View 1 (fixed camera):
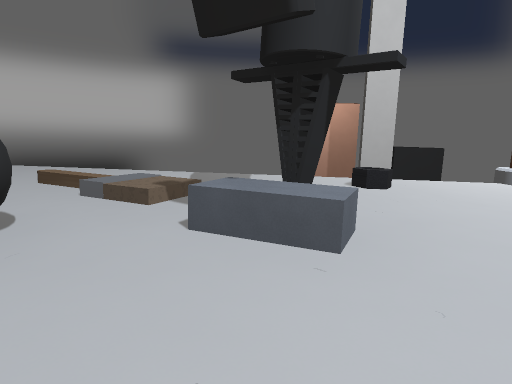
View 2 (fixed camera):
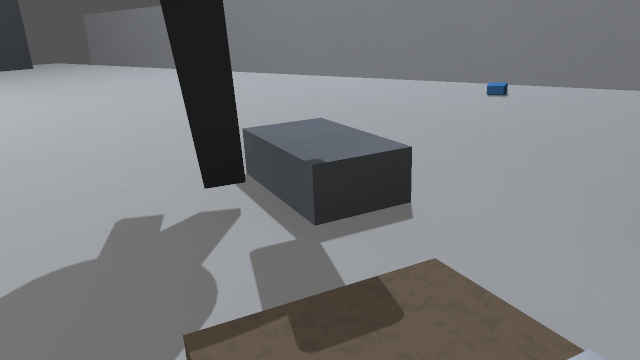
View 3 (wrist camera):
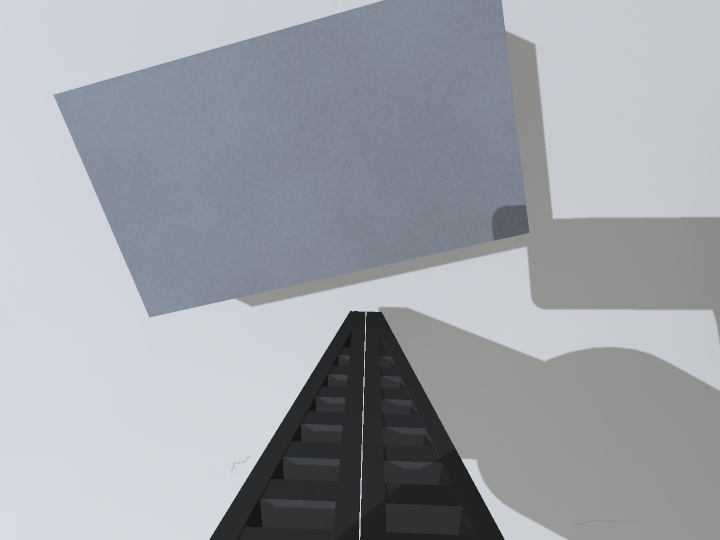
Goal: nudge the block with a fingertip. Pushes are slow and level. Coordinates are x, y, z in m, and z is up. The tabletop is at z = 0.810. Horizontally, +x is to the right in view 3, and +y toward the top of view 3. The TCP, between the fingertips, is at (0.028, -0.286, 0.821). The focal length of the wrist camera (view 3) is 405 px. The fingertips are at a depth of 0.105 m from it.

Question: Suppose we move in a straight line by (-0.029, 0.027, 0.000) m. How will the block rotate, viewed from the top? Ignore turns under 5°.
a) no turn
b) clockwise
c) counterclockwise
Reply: b
